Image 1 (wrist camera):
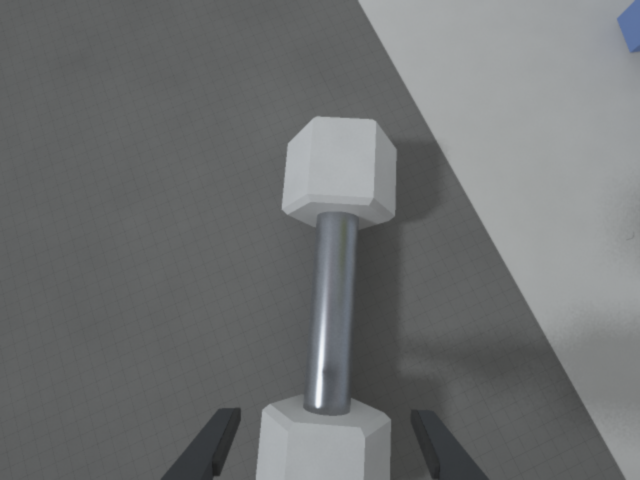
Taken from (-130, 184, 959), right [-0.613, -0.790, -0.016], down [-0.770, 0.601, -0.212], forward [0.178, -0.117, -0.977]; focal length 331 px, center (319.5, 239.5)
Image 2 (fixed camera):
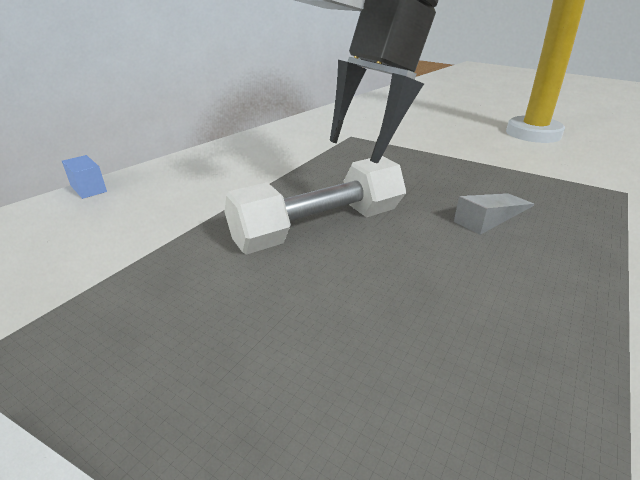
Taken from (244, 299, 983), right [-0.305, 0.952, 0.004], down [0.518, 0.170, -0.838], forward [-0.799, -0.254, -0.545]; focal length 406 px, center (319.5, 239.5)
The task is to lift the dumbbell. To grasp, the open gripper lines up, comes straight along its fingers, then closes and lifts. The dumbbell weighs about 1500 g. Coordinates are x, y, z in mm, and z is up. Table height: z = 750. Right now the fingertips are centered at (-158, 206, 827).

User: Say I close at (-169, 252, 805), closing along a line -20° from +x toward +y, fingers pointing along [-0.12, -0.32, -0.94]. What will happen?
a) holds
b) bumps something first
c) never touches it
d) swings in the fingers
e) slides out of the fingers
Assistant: c
